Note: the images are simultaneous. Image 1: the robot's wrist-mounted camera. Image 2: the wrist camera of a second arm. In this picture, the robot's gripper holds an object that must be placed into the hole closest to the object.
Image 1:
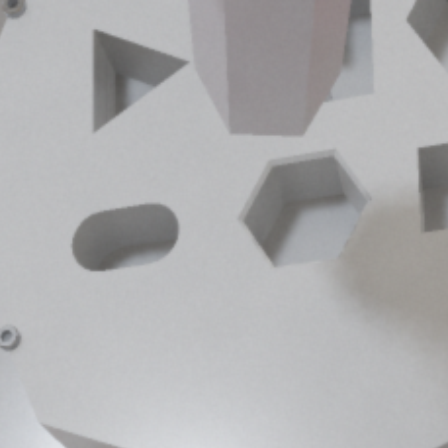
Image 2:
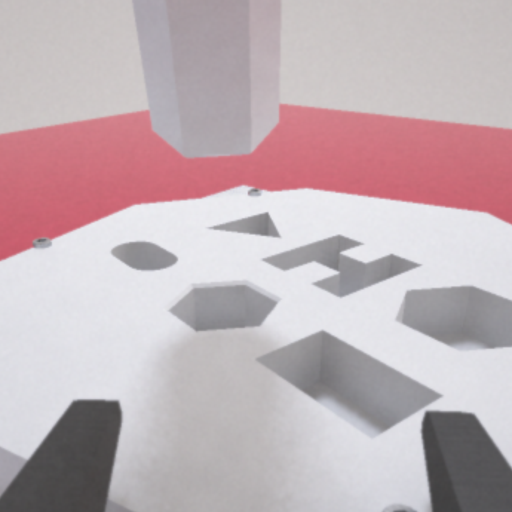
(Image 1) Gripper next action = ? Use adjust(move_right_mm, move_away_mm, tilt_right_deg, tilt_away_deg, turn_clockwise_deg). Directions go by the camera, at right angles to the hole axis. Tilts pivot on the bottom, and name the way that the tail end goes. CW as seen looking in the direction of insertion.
adjust(-1.3, 1.5, -10, 14, -4)
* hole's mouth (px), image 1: (303, 208)
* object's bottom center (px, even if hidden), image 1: (267, 73)
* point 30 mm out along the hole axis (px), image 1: (275, 119)
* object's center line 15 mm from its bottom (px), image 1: (268, 25)
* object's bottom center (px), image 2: (216, 129)
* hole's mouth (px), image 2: (223, 303)
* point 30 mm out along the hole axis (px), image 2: (218, 190)
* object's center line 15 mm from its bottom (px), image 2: (211, 58)
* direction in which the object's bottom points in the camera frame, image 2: [0.03, 0.66, 0.75]
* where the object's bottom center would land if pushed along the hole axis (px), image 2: (223, 306)
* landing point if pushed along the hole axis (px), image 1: (310, 212)
